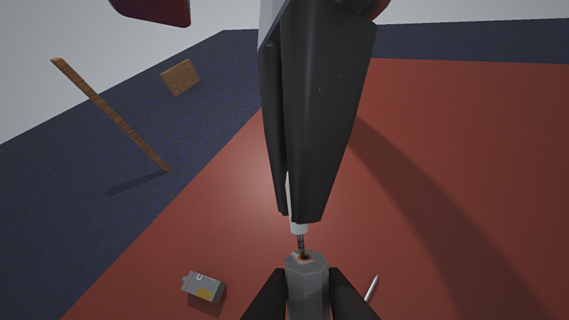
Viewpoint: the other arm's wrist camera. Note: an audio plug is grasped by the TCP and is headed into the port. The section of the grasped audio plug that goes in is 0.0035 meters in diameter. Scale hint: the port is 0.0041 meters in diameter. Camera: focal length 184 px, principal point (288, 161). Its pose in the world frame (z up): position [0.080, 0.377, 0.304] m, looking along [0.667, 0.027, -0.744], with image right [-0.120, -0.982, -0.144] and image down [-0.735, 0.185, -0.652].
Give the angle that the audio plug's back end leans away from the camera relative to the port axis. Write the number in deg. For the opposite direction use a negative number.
-5

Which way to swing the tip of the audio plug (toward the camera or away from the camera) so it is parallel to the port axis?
Toward
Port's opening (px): (304, 257)
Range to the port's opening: 11.0 cm
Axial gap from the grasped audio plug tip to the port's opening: 0 mm

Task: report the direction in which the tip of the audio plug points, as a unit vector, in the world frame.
[-0.65, 0.08, -0.76]

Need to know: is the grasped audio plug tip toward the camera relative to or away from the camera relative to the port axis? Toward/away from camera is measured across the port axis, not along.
Away
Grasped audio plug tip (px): (302, 253)

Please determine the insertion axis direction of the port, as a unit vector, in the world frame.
[-0.71, 0.14, -0.69]

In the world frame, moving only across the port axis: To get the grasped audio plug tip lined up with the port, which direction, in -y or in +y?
-y
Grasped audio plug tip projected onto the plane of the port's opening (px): (302, 254)

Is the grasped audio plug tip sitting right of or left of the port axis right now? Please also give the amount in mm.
1 mm left

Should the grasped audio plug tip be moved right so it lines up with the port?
Yes
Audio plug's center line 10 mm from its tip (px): (300, 236)
